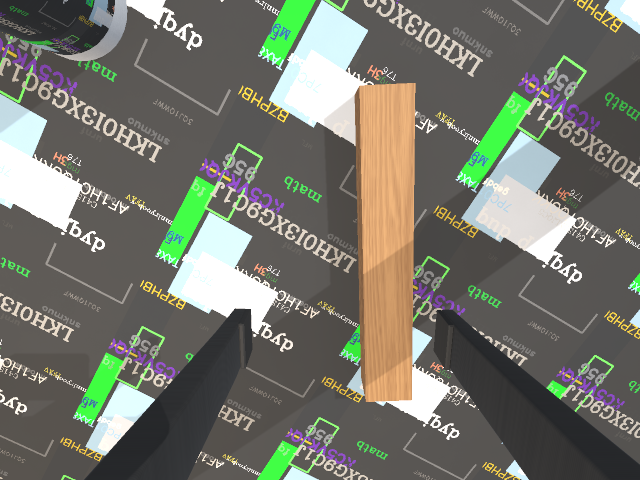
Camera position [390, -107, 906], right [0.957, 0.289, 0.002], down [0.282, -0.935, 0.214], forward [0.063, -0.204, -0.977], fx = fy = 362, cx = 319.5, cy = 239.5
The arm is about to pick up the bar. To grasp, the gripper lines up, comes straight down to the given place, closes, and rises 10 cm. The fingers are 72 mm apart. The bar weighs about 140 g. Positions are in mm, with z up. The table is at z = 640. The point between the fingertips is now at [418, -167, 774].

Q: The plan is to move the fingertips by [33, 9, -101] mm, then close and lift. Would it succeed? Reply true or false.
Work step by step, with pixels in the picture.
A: Open fingertips: [331, 261] and [439, 262]
Their height above the table: 34 mm
Way in: clear.
Between the pads: nothing. They close 2 mm short of it.
Answer: false
